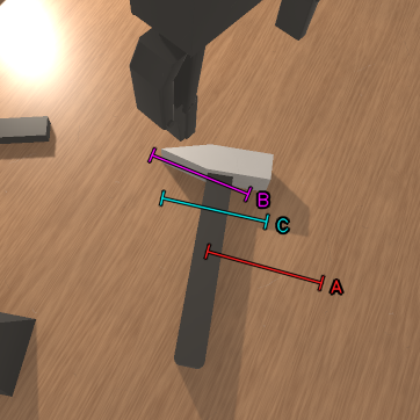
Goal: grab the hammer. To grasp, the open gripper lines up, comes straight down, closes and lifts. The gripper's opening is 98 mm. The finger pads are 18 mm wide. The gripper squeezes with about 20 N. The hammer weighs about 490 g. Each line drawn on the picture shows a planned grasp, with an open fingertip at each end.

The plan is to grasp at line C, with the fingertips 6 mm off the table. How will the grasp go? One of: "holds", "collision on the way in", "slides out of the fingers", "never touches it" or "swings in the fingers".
holds
